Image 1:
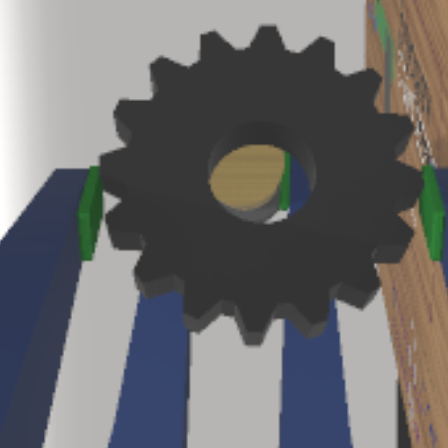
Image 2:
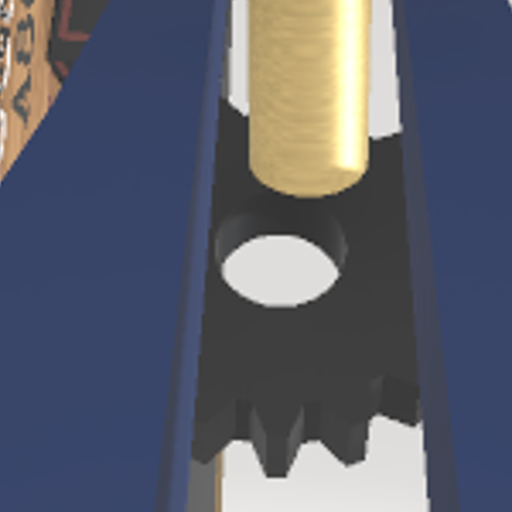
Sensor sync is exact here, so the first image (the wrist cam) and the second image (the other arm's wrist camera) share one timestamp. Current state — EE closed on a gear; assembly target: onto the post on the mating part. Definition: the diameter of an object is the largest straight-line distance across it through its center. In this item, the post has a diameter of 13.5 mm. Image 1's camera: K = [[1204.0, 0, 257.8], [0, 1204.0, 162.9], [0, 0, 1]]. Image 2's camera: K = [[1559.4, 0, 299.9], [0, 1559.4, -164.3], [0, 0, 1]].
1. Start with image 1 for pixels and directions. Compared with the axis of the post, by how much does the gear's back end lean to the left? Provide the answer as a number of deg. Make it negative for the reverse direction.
-2

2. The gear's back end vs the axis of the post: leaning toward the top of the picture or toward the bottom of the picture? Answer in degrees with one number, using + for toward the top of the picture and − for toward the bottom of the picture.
17

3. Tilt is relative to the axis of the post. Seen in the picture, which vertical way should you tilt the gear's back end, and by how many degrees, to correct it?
Down, 17°

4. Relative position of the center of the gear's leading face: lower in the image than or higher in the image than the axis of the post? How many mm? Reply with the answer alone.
5.0 mm lower

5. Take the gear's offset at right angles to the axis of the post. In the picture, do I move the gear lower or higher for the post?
Move it higher in the picture.

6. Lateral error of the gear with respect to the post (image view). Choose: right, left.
Right

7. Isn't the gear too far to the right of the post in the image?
Yes
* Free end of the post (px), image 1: [240, 161]
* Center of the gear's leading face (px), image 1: [259, 192]
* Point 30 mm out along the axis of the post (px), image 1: [236, 148]
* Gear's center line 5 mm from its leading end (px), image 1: [260, 181]
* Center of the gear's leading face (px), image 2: [280, 247]
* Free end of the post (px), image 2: [308, 158]
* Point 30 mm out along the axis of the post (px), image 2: [307, 356]
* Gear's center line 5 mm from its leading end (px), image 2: [279, 270]
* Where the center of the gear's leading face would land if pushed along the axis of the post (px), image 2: [280, 185]
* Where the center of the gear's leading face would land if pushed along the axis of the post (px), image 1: [259, 194]

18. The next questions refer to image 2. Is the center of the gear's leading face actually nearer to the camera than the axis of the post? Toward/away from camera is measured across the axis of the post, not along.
Yes

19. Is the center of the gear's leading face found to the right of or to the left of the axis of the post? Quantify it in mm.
3.2 mm left
